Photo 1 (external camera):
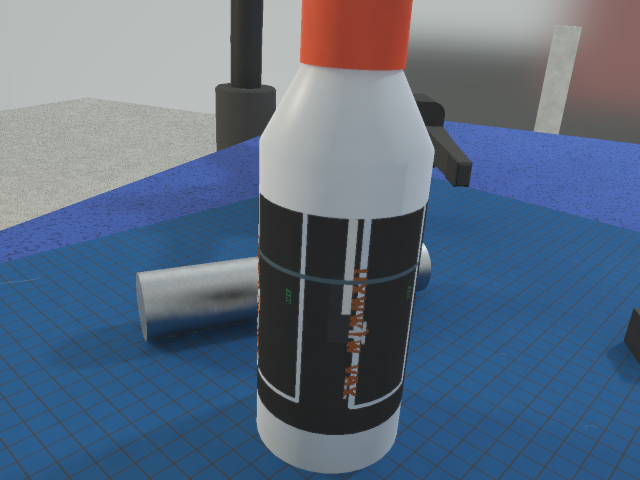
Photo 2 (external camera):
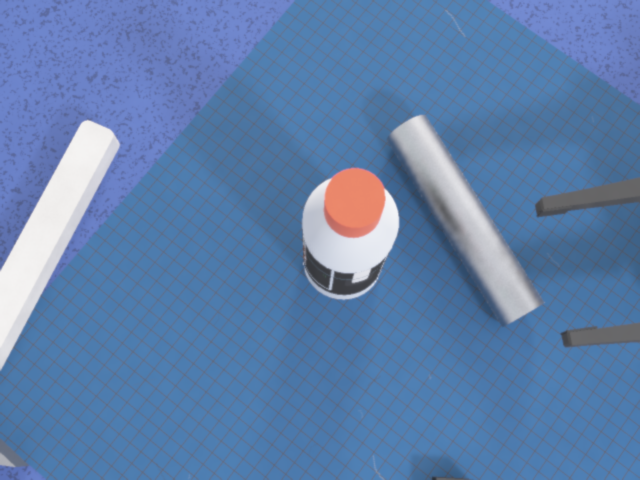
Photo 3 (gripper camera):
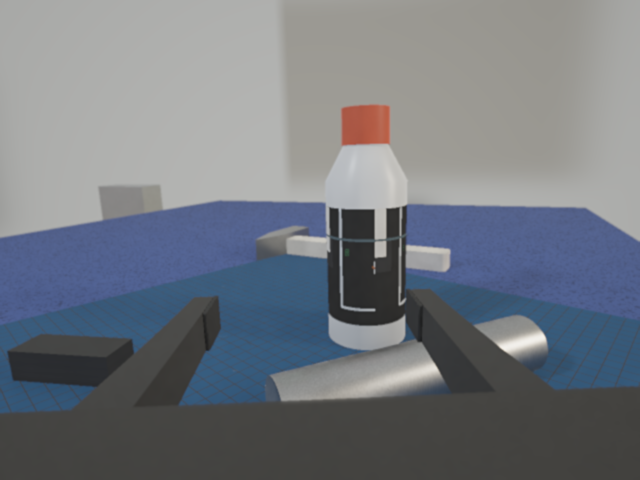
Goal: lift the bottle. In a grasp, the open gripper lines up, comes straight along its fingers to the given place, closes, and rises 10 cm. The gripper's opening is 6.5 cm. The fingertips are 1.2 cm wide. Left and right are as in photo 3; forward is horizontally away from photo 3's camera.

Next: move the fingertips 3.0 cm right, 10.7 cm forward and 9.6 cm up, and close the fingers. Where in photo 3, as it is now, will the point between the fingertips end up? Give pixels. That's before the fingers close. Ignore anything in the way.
(363, 76)

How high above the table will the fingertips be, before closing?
15.5 cm

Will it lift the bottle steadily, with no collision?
No.

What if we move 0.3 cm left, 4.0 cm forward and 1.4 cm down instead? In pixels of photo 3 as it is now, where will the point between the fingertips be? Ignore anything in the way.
(309, 305)

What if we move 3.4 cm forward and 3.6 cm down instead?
(317, 356)

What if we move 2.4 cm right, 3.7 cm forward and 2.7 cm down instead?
(369, 331)

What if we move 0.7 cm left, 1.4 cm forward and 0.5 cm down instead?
(294, 307)
